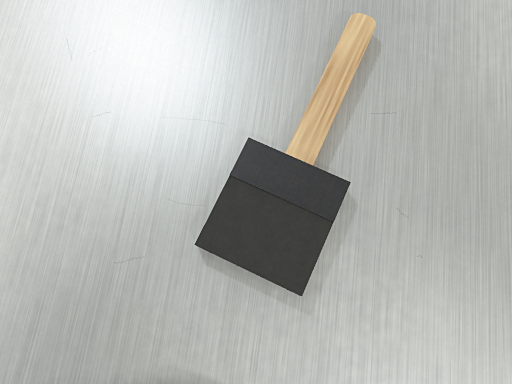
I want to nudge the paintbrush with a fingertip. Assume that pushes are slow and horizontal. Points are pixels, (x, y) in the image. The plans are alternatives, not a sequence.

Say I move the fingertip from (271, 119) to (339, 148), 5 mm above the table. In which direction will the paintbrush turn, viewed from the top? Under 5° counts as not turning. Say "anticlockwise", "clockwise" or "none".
clockwise

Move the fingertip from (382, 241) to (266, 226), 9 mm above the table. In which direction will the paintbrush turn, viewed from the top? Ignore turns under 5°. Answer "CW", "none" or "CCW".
CW

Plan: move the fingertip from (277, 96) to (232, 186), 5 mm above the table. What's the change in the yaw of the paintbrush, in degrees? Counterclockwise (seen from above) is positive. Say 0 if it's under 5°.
24
